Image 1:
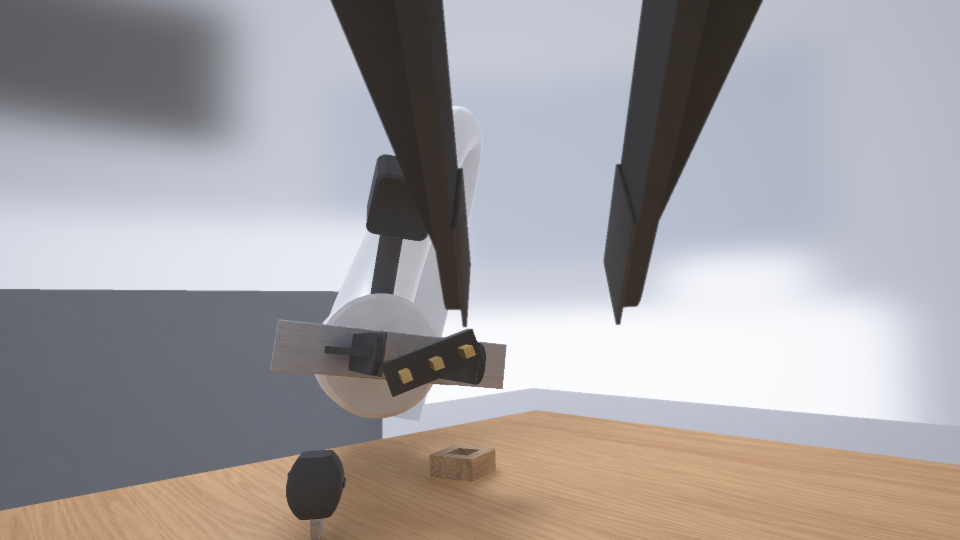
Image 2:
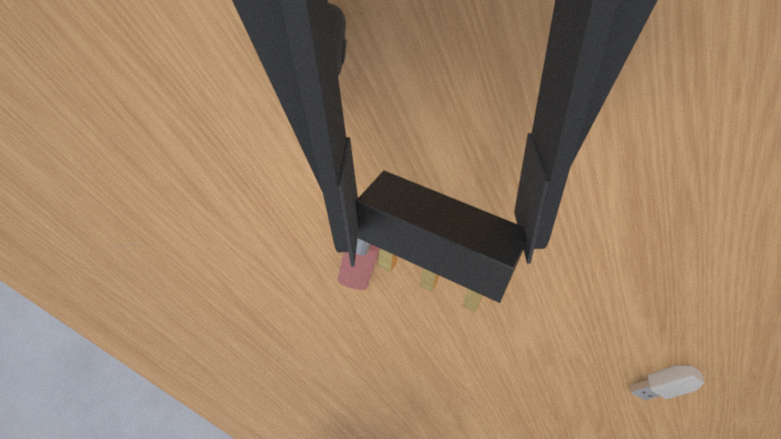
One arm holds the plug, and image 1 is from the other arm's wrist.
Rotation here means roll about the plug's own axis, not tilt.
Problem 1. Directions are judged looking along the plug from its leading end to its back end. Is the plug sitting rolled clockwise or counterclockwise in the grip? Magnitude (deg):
27 degrees counterclockwise
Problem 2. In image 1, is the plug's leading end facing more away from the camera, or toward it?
toward
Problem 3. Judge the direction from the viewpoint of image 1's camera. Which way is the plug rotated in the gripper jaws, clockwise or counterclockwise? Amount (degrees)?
27 degrees counterclockwise
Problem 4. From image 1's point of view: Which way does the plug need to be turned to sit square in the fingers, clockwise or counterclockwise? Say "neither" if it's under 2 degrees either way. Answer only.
clockwise
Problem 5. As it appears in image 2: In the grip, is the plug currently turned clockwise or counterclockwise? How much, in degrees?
27 degrees clockwise
